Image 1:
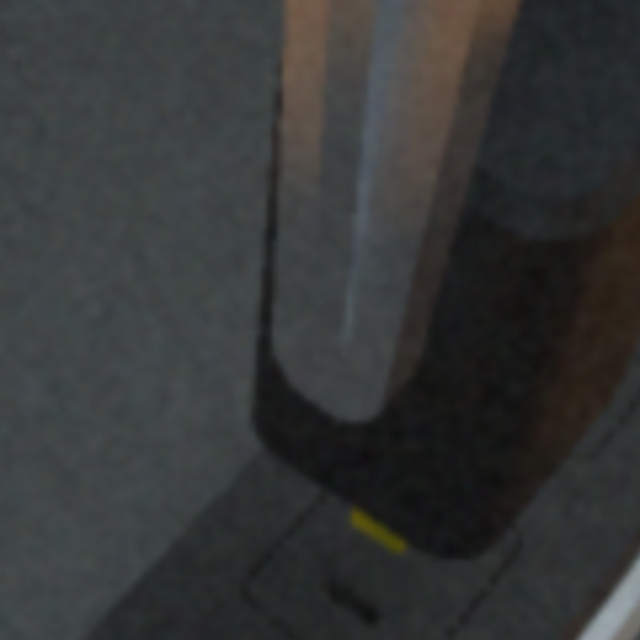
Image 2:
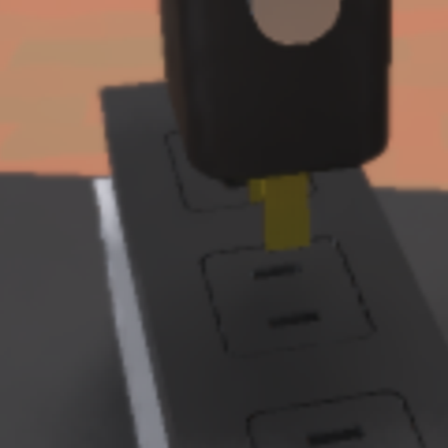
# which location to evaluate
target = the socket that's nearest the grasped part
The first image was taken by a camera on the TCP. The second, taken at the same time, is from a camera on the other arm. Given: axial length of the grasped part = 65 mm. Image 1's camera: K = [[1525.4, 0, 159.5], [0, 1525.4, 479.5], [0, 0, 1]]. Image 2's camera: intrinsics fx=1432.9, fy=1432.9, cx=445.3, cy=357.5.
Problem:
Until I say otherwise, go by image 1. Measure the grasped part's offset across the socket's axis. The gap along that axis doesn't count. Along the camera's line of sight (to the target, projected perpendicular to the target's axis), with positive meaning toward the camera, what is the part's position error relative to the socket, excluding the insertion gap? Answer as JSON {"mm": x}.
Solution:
{"mm": -2.5}
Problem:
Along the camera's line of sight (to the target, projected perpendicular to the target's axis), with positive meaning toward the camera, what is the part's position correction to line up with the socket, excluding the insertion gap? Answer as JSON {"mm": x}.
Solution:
{"mm": 2.5}
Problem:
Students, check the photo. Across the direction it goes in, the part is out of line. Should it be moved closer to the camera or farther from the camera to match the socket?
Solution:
Closer
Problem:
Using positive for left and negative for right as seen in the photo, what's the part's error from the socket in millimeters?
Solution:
-1.1 mm
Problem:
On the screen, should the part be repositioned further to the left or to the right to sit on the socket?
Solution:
It should be repositioned further to the left.
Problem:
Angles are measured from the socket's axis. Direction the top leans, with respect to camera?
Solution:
Toward the camera.
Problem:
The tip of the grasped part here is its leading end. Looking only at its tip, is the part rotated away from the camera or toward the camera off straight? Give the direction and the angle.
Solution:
Away from the camera, 2°
